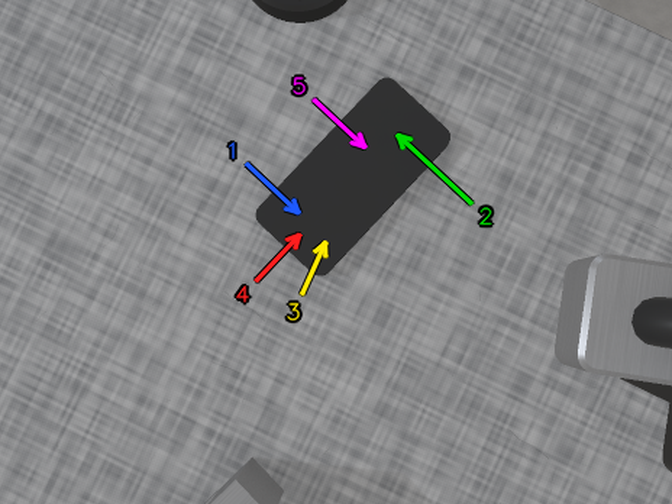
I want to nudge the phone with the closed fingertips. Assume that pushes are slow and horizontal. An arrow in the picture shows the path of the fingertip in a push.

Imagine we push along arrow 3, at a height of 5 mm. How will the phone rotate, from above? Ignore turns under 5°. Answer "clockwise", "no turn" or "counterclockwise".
no turn
